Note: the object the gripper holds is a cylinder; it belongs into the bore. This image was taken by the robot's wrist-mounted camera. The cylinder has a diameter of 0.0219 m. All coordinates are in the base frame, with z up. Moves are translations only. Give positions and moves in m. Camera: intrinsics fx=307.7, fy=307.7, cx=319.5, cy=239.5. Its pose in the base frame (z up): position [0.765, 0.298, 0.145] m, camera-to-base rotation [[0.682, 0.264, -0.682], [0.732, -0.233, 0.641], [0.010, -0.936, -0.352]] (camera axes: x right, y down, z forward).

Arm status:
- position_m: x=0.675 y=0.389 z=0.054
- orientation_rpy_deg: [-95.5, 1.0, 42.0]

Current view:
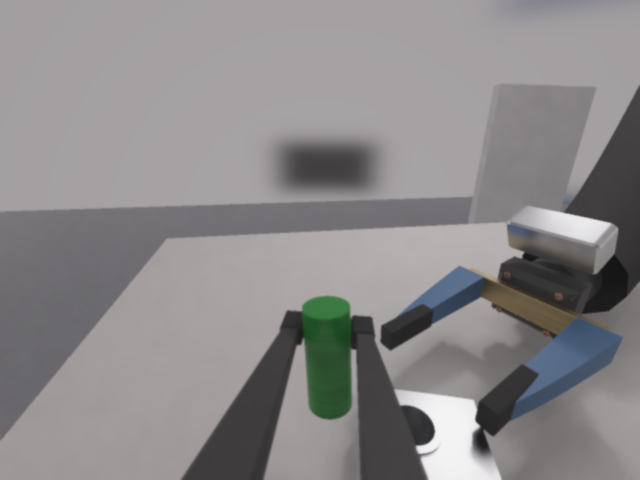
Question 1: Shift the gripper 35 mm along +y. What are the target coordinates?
x=0.675 y=0.424 z=0.054
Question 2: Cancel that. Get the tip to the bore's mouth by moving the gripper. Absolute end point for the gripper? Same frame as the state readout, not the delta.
x=0.704 y=0.418 z=0.041
